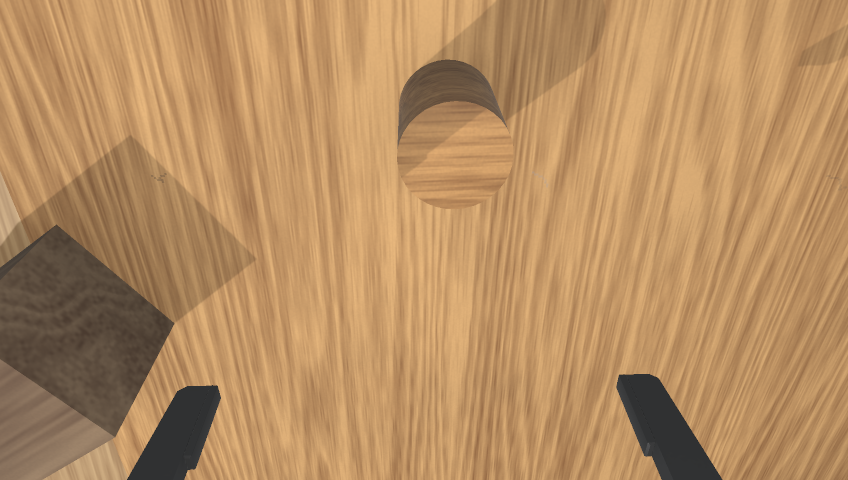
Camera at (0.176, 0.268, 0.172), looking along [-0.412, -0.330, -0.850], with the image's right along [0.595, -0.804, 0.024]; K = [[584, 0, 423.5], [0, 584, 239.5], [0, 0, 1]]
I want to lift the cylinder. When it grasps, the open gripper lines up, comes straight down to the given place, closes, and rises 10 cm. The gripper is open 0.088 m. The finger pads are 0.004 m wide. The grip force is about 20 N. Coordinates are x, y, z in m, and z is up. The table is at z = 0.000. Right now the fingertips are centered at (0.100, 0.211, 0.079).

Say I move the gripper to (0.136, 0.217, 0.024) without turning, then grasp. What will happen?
It's held firmly, and lifts cleanly.
